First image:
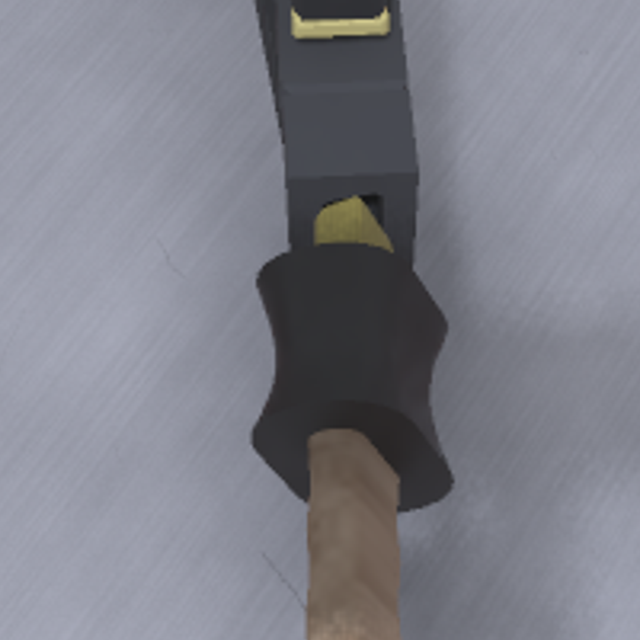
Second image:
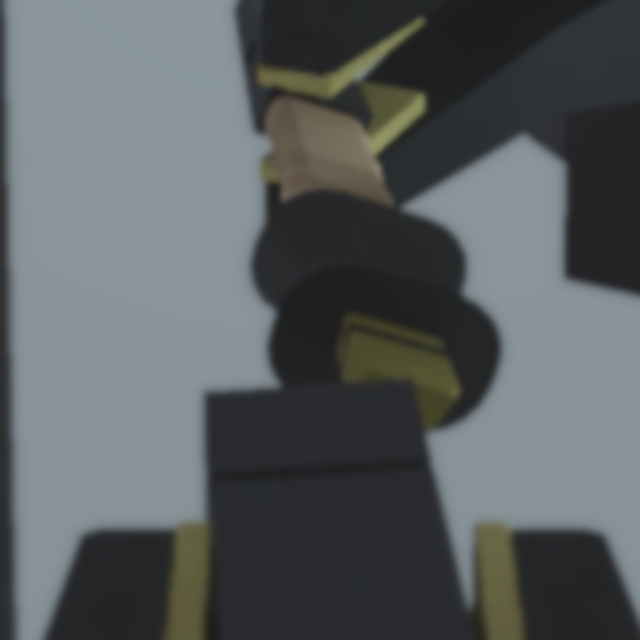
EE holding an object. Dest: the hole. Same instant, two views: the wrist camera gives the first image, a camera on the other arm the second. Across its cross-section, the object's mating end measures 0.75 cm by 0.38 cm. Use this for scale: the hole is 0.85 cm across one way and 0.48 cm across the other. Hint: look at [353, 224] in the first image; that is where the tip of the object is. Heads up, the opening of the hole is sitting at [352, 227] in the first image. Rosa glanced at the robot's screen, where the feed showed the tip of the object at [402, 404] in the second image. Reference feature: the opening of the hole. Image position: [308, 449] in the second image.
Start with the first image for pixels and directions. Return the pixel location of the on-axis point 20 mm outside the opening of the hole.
[373, 460]
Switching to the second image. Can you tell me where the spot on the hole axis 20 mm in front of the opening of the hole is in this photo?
[282, 278]
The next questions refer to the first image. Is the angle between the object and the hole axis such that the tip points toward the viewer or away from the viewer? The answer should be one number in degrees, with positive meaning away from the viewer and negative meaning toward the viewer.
-1.6
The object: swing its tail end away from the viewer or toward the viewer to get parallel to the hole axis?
toward
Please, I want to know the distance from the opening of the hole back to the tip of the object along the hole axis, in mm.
5
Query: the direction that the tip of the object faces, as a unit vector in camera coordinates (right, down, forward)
[0.00, -0.78, 0.62]
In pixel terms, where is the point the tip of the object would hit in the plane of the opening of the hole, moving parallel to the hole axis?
[349, 174]
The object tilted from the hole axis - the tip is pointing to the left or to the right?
right
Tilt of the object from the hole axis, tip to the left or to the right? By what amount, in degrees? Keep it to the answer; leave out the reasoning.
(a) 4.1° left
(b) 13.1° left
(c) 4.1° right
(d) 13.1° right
c
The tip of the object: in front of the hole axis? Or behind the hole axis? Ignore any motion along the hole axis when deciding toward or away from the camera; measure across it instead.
in front
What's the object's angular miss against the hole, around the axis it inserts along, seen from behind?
22.0 degrees counterclockwise
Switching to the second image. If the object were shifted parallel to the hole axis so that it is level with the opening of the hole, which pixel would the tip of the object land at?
[412, 447]
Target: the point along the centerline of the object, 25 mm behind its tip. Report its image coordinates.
[348, 231]
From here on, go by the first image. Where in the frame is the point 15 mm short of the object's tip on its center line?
[354, 409]
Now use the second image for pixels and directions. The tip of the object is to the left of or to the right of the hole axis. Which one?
right
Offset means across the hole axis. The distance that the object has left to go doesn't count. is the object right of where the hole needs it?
yes
